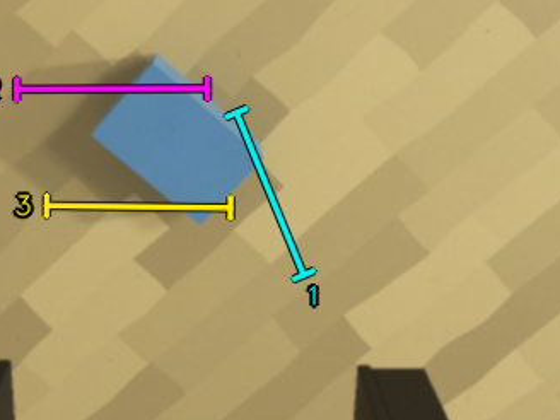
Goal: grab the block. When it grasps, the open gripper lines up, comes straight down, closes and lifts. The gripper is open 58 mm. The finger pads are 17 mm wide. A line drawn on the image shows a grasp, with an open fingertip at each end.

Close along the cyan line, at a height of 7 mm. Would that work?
No.
